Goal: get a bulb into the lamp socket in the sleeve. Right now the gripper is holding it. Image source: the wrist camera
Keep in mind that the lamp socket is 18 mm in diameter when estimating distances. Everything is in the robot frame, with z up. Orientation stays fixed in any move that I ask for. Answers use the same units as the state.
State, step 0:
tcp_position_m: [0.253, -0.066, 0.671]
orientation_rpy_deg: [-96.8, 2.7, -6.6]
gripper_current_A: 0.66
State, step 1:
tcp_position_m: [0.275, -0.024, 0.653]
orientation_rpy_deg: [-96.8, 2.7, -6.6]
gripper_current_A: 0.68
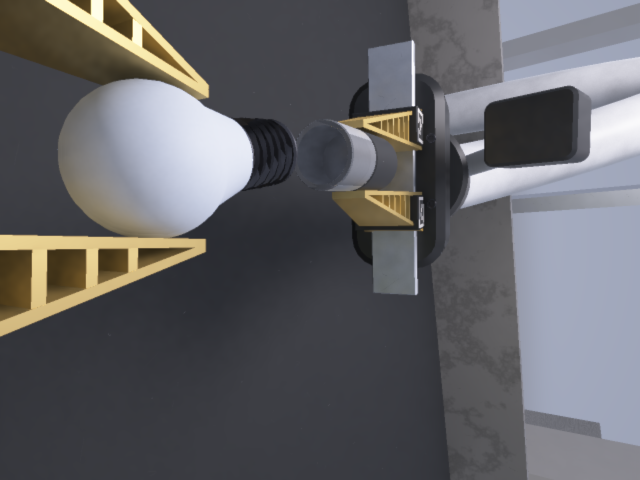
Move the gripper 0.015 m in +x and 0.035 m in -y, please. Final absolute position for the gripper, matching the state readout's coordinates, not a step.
[0.290, -0.059, 0.653]
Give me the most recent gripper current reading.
0.68 A
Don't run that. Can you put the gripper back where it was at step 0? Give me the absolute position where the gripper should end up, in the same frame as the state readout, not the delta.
[0.253, -0.066, 0.671]
